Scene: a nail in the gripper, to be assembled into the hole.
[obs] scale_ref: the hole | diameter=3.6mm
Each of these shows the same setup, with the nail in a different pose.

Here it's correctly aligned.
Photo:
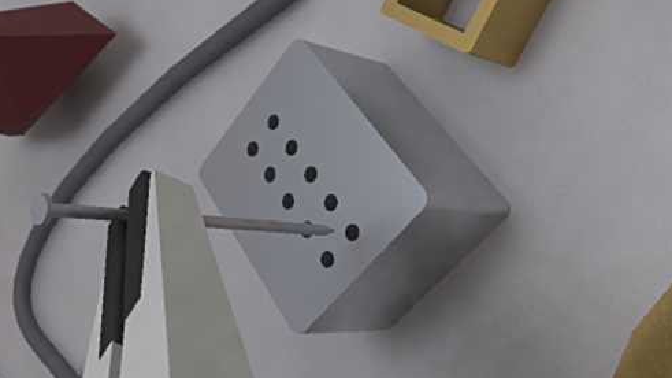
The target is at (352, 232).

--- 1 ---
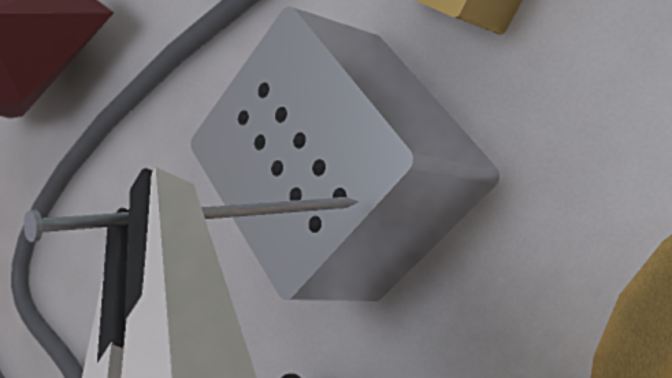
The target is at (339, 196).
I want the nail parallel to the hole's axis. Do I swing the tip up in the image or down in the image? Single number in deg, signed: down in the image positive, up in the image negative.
8
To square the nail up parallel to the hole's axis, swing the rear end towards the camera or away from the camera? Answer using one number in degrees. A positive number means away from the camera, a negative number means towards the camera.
-6
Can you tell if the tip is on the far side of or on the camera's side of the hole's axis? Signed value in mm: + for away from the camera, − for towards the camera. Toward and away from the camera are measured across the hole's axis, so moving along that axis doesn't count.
-7.4
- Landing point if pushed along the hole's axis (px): (369, 203)
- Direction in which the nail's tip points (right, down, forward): [0.85, -0.05, 0.53]
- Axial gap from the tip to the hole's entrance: 3.5 mm

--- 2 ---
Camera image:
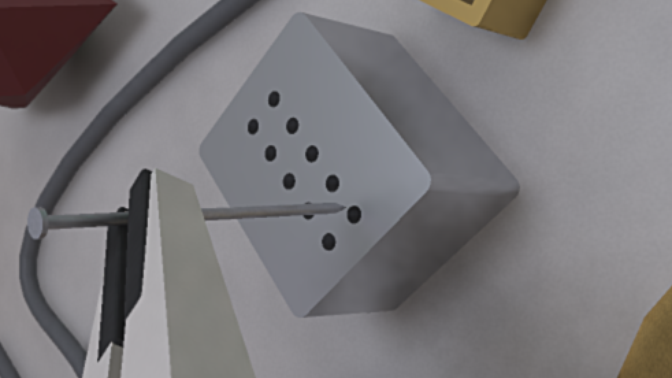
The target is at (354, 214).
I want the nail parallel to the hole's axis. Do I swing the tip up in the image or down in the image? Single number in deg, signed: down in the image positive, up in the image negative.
4
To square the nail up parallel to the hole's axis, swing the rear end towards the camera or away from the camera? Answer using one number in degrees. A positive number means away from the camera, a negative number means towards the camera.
-2
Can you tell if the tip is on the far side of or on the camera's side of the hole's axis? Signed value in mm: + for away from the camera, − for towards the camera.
1.1
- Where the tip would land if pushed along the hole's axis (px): (349, 207)
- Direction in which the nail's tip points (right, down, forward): [0.81, -0.03, 0.59]
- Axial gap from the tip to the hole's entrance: 1.3 mm

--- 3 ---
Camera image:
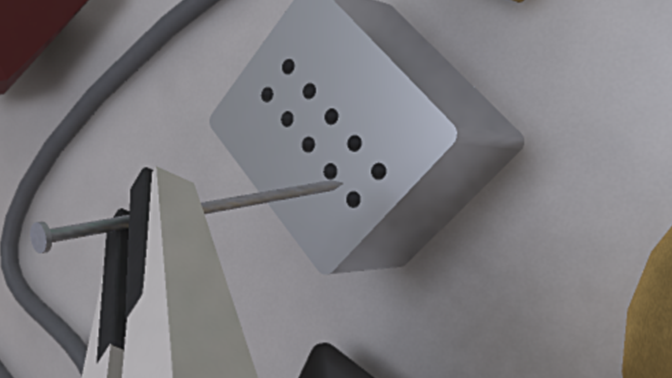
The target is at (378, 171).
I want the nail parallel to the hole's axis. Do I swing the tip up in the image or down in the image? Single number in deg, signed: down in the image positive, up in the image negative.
8
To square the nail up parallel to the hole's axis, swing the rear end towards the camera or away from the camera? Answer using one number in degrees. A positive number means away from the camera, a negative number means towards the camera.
-7
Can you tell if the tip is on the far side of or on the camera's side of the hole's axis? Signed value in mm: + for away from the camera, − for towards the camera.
0.6
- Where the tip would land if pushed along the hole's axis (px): (375, 184)
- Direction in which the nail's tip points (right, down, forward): [0.80, -0.13, 0.59]
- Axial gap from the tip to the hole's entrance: 11.7 mm

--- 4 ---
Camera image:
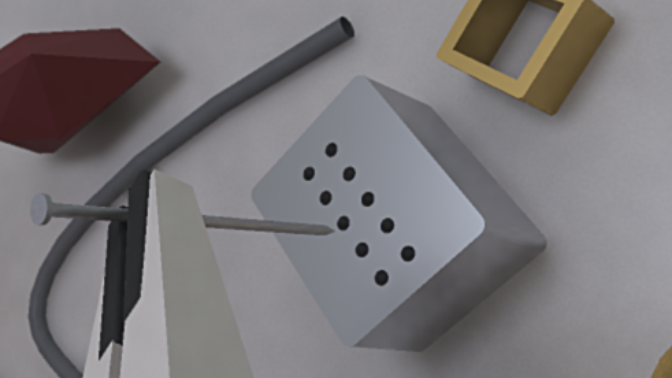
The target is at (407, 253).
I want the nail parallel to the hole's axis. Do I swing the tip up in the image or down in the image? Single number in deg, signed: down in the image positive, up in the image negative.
5
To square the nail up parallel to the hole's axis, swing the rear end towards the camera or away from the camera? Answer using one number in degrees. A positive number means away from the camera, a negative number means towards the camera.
-3
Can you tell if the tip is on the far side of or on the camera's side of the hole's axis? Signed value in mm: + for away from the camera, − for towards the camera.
0.3
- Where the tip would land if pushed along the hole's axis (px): (407, 247)
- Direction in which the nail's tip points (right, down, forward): [0.78, 0.07, 0.63]
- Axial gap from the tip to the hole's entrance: 27.3 mm

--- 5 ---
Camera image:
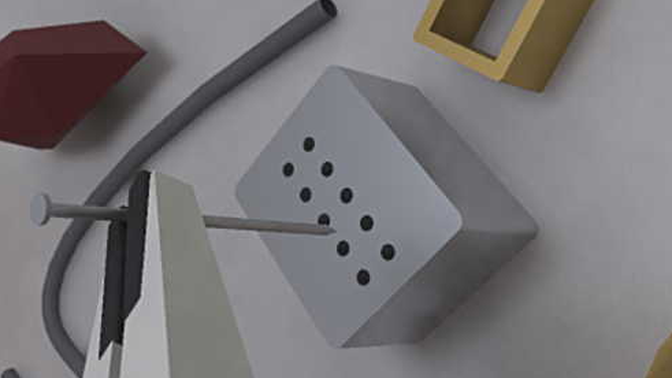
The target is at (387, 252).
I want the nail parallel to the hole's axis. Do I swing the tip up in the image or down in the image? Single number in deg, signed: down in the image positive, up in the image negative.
0
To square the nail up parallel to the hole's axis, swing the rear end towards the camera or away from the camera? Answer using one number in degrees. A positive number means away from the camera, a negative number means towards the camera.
0
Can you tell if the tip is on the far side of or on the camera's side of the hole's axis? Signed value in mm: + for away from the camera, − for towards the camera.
-0.4
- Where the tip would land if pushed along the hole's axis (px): (390, 235)
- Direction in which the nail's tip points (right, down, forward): [0.78, 0.07, 0.62]
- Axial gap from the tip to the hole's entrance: 17.7 mm

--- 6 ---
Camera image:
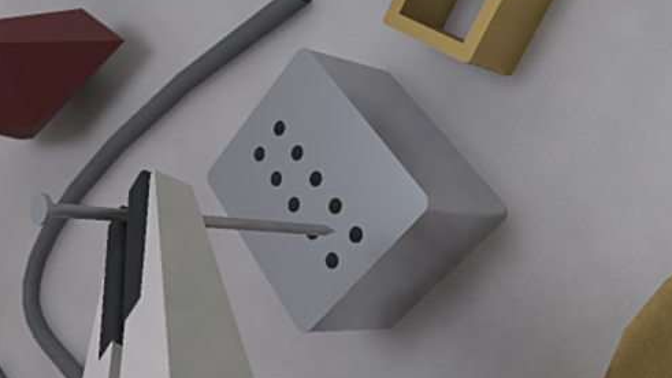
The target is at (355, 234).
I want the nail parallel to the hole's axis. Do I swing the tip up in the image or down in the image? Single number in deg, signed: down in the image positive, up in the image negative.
0
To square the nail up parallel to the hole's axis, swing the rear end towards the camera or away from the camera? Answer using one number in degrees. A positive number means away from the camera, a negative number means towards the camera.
0
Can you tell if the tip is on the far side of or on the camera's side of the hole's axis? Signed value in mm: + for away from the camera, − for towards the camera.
-3.9
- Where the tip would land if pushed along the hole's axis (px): (371, 233)
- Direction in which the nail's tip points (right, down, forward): [0.78, 0.07, 0.63]
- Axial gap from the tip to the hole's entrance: 11.8 mm

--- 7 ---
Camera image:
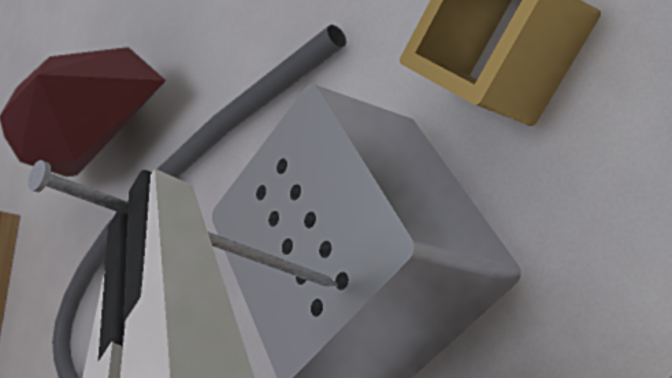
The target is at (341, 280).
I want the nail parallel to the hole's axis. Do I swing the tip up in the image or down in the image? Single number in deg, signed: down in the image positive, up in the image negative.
-6
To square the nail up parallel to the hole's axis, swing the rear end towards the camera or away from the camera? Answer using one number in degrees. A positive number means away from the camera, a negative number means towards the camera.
4
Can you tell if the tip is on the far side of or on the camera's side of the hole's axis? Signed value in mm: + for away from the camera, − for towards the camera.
-0.1
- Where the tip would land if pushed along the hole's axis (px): (341, 286)
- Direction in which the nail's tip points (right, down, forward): [0.78, 0.30, 0.55]
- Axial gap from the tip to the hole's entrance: 0.9 mm
